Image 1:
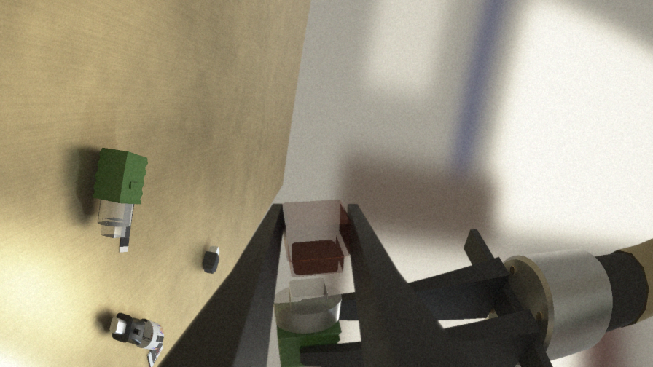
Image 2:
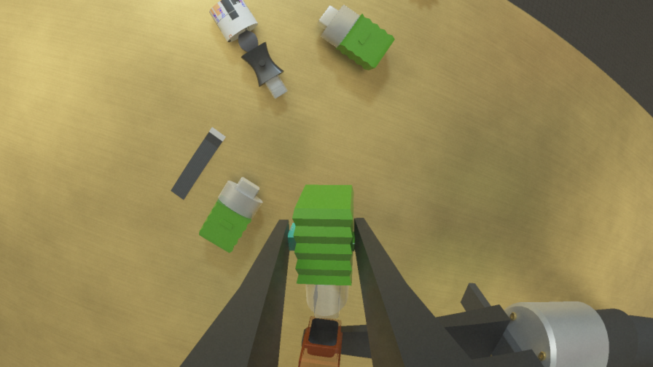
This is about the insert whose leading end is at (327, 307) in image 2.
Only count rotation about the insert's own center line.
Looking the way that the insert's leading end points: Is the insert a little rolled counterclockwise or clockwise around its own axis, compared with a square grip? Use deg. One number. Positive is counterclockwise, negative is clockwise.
-6

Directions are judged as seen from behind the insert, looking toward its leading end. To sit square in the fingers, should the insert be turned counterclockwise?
yes
